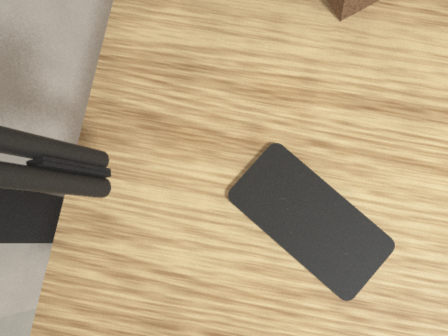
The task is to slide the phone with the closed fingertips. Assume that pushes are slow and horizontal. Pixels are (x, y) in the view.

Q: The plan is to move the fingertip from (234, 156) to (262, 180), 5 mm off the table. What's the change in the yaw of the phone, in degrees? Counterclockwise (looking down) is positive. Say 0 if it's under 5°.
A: 0
